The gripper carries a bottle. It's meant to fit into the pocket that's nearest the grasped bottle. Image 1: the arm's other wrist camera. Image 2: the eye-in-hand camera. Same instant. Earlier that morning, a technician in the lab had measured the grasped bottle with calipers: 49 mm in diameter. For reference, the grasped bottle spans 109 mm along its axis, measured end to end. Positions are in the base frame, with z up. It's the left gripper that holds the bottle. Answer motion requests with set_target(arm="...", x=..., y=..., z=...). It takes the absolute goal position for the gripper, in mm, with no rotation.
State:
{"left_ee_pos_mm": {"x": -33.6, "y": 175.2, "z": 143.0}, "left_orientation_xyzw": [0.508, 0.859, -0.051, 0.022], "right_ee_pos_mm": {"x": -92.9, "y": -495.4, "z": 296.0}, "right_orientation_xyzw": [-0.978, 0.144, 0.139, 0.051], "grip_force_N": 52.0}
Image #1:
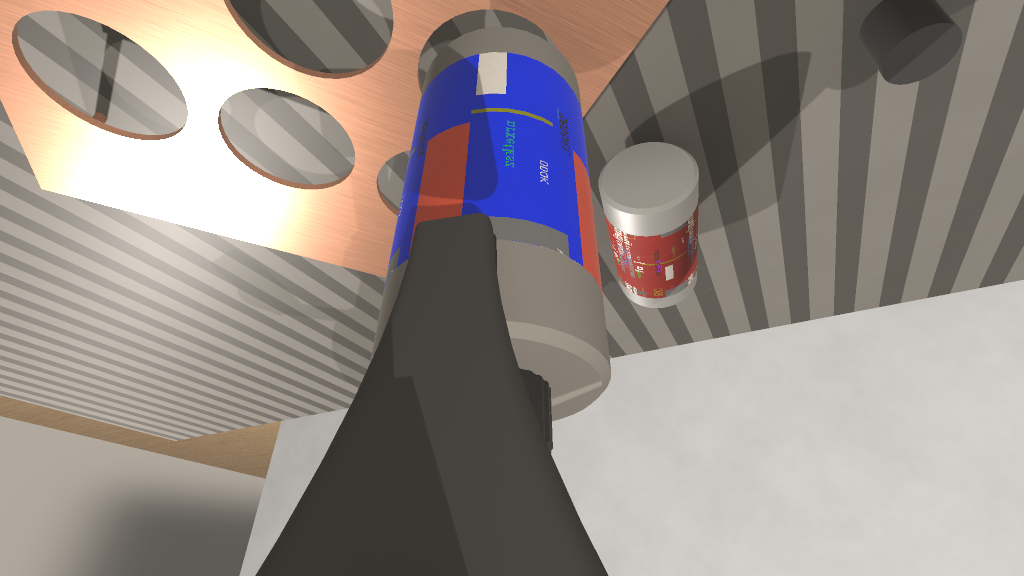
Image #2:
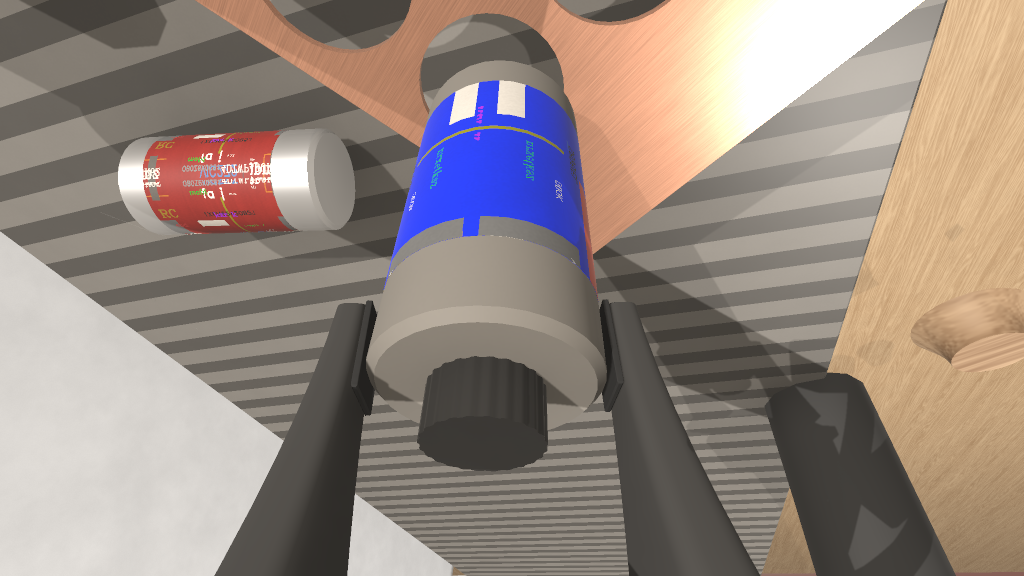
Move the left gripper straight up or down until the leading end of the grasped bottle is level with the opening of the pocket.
set_target(arm="left", x=-33.6, y=175.2, z=125.6)
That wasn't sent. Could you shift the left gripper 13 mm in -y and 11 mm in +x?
set_target(arm="left", x=-22.6, y=162.2, z=143.0)
